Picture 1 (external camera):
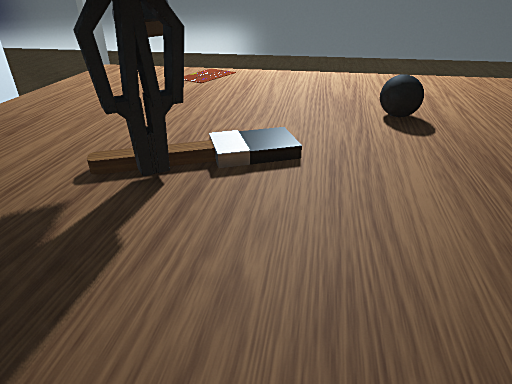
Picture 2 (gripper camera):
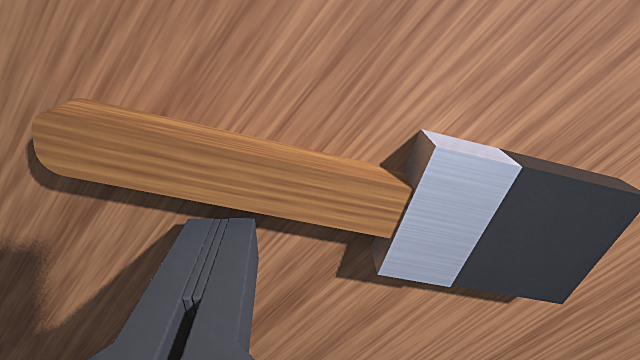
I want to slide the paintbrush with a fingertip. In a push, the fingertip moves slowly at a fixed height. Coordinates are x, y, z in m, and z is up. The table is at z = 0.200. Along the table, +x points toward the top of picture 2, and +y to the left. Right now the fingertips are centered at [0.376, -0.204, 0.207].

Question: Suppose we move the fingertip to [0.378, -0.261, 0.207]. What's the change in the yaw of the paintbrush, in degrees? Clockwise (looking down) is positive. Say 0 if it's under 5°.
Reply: 0
